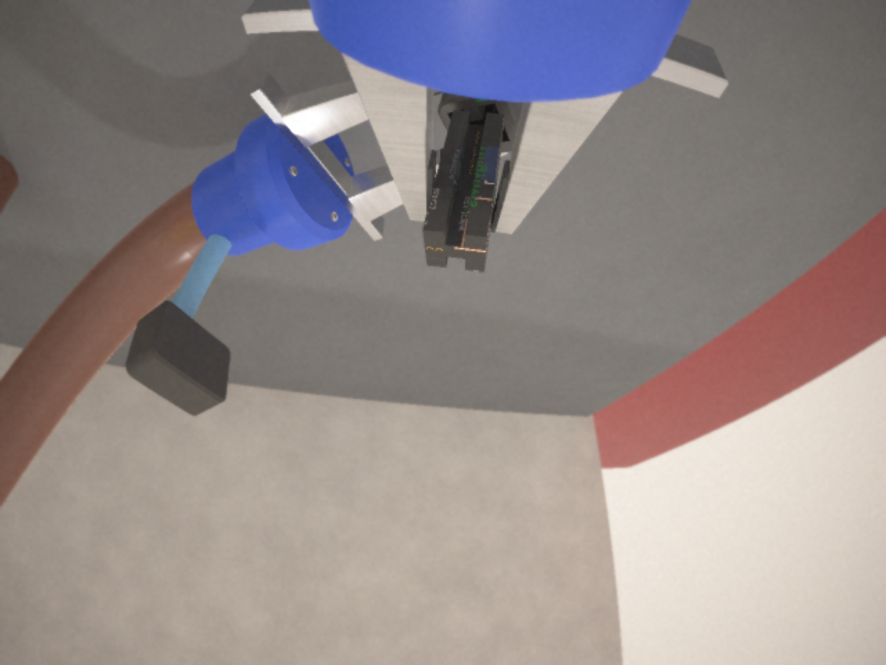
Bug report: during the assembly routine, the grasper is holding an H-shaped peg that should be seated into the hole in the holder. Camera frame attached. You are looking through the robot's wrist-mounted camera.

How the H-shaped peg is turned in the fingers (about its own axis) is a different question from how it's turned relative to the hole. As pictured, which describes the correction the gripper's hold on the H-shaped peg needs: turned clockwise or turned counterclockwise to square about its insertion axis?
It needs to be turned clockwise.

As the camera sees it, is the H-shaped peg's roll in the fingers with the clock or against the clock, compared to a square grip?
against the clock

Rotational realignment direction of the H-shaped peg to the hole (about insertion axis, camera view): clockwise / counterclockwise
counterclockwise

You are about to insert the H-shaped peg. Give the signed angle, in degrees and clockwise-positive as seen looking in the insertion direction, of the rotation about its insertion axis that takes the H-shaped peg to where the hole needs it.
-21°

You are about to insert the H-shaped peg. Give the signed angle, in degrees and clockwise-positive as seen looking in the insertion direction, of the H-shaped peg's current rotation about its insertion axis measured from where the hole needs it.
+21°
